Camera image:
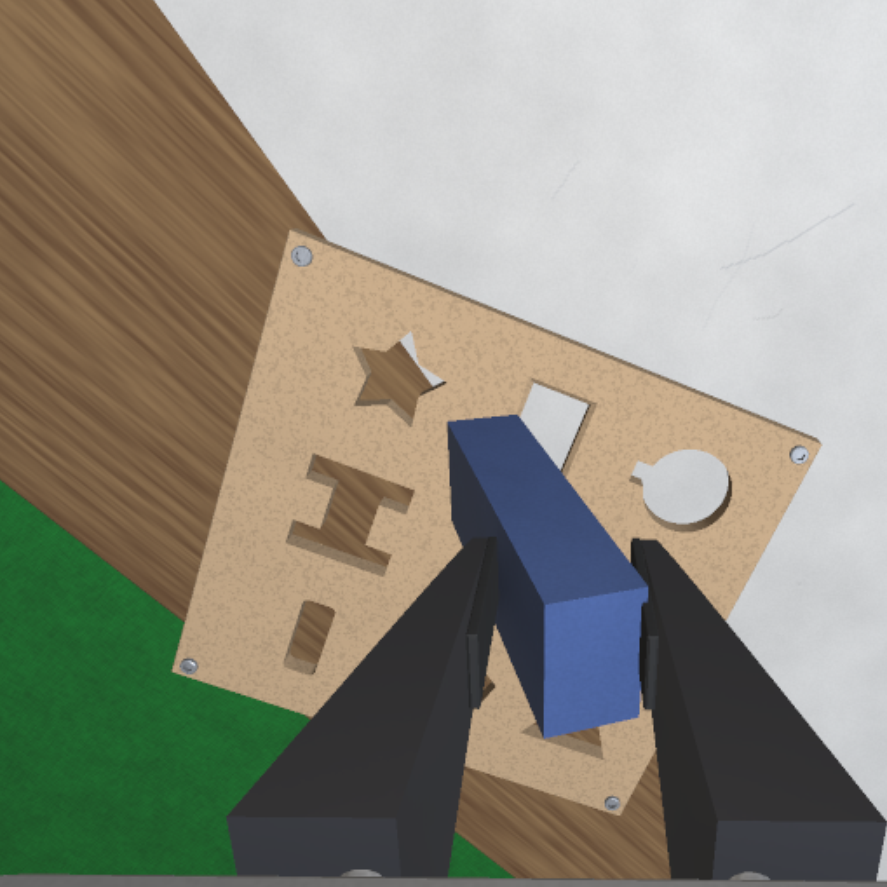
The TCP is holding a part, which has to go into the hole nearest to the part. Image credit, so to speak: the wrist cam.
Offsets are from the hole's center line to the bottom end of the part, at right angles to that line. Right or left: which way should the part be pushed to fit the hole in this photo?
It should be pushed to the right.

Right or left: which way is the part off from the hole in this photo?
It's off to the left.

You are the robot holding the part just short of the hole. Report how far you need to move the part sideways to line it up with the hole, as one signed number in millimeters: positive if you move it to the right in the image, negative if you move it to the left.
+15.0 mm

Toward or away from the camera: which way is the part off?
Toward the camera

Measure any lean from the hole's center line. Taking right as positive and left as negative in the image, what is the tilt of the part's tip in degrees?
-19°

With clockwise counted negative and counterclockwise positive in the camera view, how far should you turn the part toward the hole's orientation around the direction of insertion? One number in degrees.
-22°

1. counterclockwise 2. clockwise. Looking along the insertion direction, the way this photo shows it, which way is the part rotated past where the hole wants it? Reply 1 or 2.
1
